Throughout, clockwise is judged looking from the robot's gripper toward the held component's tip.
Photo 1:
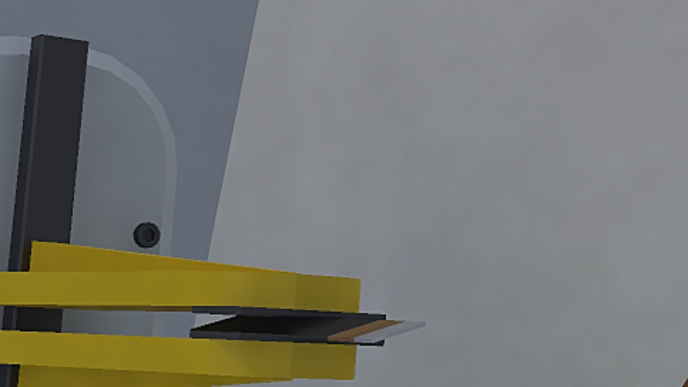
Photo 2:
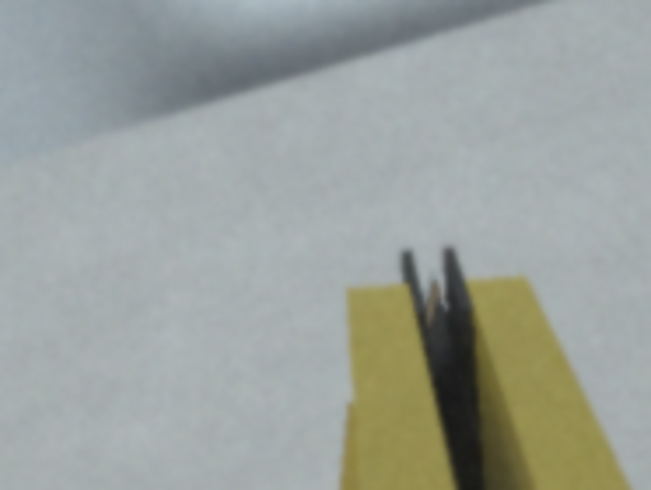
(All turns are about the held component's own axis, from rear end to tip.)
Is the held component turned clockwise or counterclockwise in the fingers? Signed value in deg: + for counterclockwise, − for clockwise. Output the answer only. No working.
-17

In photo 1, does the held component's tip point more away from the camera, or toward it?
Toward
